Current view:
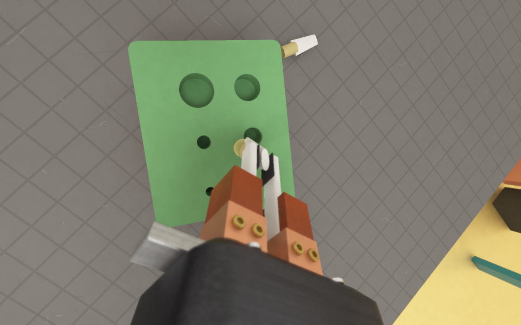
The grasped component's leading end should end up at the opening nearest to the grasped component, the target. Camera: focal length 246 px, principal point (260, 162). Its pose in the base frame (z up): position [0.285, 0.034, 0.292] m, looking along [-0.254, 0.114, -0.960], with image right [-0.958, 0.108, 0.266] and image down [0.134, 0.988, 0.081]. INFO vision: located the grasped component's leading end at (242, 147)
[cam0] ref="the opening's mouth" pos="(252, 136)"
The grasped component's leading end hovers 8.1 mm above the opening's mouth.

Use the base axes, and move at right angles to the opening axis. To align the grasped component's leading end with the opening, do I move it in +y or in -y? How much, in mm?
-y, 7 mm

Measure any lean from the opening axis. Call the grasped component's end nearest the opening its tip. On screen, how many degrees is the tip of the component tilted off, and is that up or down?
6.4°, up

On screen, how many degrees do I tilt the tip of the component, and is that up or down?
6.4°, down

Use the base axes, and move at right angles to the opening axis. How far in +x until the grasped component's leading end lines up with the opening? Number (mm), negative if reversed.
-11

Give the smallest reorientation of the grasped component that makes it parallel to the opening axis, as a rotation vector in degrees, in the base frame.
[7, 3, 0]

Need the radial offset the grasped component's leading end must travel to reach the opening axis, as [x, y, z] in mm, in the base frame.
[-10.7, -7.1, 0.0]

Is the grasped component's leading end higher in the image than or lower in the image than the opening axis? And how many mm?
lower, 8 mm

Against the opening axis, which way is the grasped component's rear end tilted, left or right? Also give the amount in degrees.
right, 3.8°

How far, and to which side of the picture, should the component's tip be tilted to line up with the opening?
3.8° to the right
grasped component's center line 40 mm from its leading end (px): (260, 157)
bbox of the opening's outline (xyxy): [243, 127, 261, 146]
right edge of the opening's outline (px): (261, 136)
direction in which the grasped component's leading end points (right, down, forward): [-0.33, -0.19, 0.93]
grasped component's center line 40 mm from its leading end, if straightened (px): (256, 149)
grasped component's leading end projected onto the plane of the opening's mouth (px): (240, 147)
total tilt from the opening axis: 7.4°
